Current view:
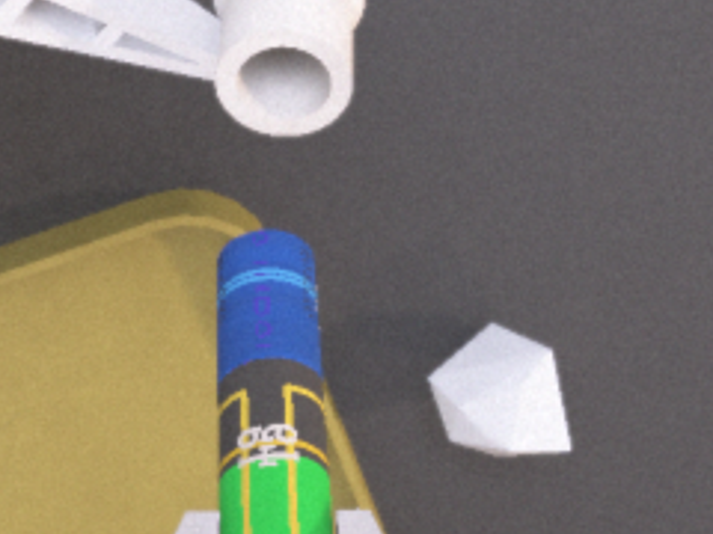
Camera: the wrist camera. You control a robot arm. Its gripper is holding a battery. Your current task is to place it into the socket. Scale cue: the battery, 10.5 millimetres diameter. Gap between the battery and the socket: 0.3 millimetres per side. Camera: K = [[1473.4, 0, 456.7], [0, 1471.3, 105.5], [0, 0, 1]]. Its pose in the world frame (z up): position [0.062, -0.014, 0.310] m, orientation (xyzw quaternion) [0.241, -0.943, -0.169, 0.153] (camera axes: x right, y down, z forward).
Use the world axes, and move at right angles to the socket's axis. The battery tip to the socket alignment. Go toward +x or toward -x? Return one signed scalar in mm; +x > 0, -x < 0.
3
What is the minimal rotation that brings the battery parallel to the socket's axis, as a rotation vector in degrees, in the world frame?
[0, 5, -1]
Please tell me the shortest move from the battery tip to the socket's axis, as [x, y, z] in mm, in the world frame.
[2.9, -7.5, 2.5]
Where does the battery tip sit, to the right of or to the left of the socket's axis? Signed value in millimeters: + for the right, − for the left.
-1
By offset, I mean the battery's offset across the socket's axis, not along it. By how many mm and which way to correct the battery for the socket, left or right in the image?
1 mm right
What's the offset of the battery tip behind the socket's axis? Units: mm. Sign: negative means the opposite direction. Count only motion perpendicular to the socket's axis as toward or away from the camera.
8
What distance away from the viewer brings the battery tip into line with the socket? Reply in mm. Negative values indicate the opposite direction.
-8
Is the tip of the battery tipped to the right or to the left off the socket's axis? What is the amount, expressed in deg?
4° left
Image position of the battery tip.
[265, 260]
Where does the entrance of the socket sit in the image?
[284, 84]
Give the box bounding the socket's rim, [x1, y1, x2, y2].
[236, 46, 331, 120]
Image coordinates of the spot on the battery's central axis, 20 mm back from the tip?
[271, 410]
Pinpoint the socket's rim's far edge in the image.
[281, 120]
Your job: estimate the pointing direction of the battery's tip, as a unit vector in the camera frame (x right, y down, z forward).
[-0.12, -0.67, 0.73]
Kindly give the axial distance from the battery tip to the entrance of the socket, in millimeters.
20
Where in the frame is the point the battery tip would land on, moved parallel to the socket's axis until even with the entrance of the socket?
[273, 138]
